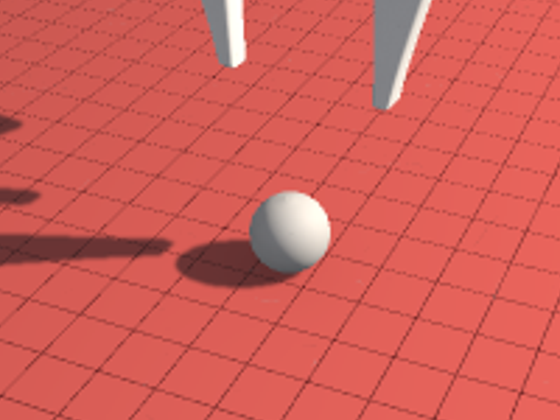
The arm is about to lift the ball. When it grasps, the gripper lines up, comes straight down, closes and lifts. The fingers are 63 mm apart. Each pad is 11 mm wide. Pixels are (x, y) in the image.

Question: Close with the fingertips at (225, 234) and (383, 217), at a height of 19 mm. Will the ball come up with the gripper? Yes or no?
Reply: Yes
